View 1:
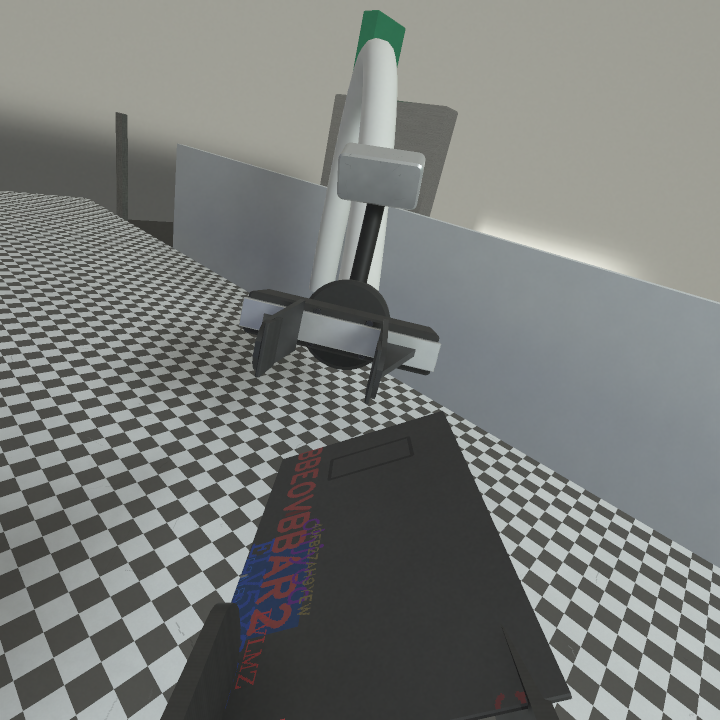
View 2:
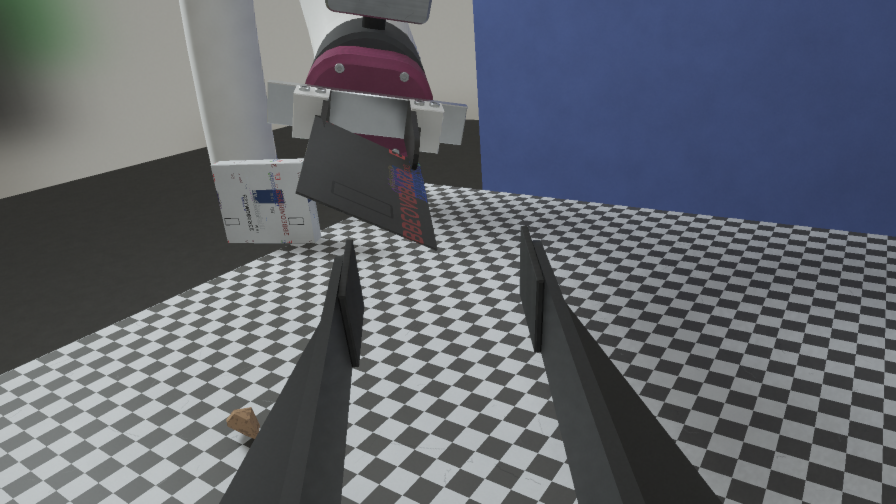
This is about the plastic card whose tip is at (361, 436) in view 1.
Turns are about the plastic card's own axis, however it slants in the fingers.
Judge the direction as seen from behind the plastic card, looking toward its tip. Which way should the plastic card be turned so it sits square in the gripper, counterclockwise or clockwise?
Clockwise

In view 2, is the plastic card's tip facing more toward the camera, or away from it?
Toward
